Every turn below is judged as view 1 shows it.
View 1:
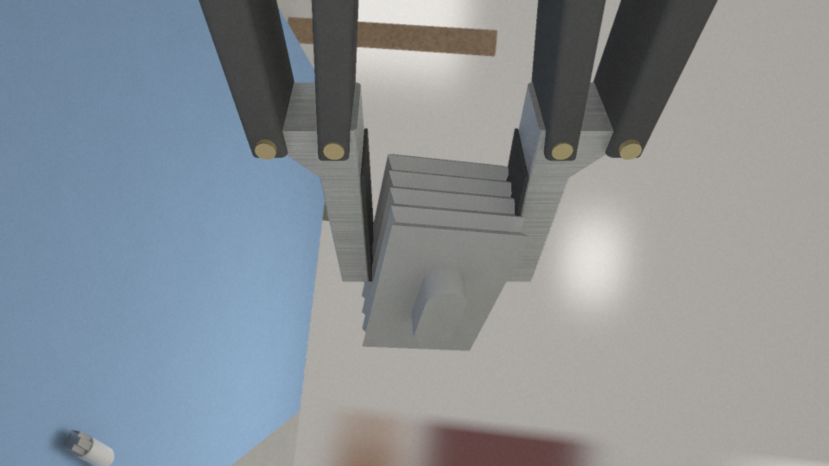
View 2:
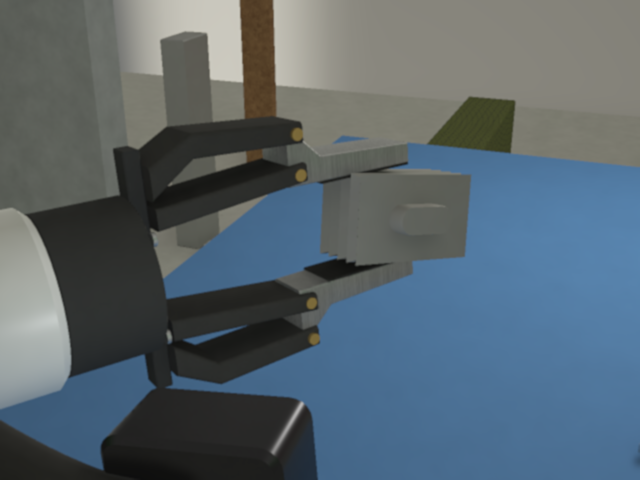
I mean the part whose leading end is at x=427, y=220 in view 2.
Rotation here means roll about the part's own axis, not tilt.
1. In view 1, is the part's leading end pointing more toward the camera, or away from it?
Toward
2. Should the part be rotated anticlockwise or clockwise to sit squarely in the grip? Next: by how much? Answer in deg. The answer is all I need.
10.6° anticlockwise
